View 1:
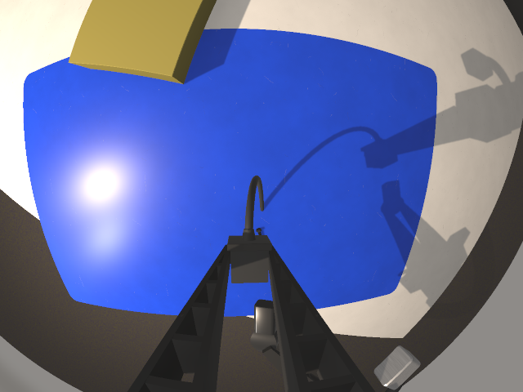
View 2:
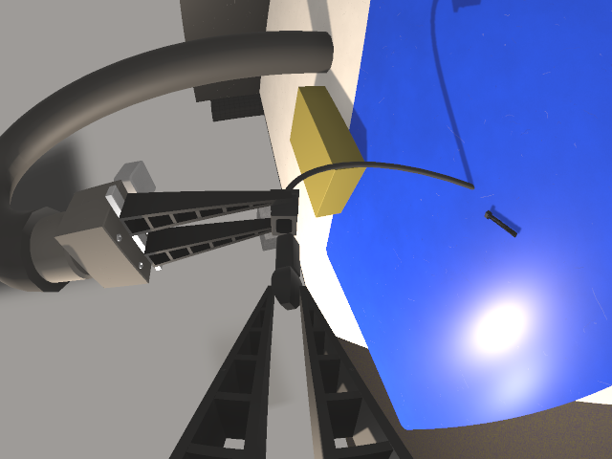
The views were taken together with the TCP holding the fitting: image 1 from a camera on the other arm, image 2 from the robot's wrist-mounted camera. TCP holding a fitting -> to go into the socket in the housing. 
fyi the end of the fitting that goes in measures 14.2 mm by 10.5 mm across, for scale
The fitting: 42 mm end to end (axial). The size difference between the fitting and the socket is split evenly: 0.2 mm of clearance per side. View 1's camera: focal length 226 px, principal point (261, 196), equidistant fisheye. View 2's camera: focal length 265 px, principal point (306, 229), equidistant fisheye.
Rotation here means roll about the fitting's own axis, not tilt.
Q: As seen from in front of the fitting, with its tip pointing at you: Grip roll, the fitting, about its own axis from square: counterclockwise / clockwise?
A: clockwise
